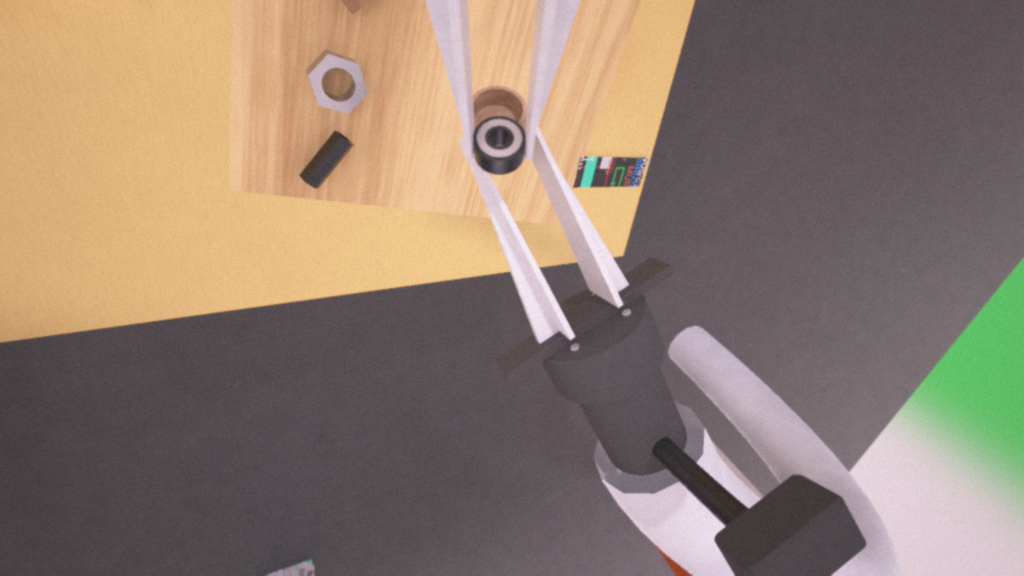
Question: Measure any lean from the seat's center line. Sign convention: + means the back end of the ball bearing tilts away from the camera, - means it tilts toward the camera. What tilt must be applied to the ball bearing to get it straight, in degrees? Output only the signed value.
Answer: +2.7

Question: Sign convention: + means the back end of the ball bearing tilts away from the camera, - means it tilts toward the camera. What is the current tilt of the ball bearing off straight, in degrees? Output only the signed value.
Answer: -2.7

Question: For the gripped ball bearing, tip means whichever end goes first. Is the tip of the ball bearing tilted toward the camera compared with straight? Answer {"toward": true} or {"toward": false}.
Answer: {"toward": false}

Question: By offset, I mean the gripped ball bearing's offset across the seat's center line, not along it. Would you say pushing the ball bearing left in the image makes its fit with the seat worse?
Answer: No

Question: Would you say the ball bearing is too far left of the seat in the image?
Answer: No

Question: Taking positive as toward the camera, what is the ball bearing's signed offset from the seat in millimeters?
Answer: +25.2 mm

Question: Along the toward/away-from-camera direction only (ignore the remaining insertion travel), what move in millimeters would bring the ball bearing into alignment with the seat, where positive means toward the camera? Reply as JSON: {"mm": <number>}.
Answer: {"mm": -25.2}

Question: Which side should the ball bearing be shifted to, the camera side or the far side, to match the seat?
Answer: The far side, 25.2 mm.
